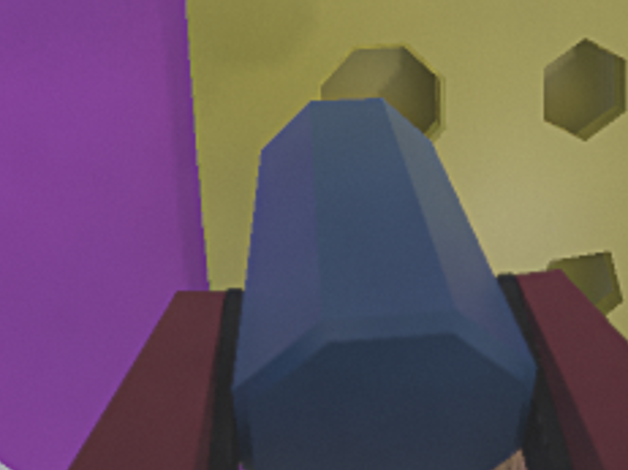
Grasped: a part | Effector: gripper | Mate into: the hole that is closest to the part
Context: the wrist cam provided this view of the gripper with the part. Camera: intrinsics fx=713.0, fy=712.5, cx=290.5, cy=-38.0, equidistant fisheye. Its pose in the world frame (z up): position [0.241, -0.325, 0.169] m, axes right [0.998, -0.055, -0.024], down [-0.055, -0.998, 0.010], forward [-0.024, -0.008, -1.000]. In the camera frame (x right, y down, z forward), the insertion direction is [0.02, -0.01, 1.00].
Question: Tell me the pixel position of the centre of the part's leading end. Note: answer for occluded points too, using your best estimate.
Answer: (346, 174)

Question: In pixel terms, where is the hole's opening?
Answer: (382, 108)

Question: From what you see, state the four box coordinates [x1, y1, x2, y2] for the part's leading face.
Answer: [270, 103, 421, 239]

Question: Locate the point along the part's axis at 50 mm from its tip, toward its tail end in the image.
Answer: (385, 422)

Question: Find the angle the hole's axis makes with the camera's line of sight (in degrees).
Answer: 14 degrees

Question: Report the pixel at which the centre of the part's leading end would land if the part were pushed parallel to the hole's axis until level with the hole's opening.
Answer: (335, 110)

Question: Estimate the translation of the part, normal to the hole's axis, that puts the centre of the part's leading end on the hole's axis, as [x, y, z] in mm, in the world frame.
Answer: [9.5, 0.0, 0.0]

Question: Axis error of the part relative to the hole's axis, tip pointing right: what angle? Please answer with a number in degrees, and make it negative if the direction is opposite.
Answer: -1

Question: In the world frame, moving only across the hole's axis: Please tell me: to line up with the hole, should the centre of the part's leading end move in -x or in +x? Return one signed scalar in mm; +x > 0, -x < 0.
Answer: 9.5

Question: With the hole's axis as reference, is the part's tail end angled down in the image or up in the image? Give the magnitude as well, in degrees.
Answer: down, 7 degrees

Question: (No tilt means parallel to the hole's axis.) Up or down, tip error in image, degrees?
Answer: Up 7°

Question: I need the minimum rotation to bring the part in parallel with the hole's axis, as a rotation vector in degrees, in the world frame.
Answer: [-7, -1, 0]
